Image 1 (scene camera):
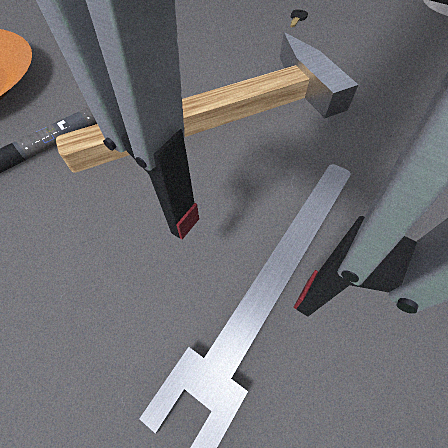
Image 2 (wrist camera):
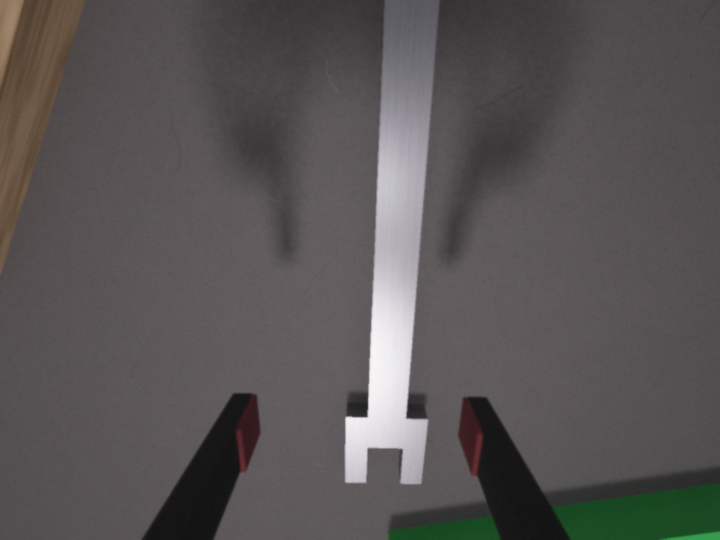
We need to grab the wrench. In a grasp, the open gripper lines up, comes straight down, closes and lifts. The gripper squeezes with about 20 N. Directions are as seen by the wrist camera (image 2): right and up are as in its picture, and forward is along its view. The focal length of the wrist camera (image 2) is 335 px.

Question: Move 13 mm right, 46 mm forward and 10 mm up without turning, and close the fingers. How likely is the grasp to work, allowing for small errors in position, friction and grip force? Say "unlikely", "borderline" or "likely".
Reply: borderline
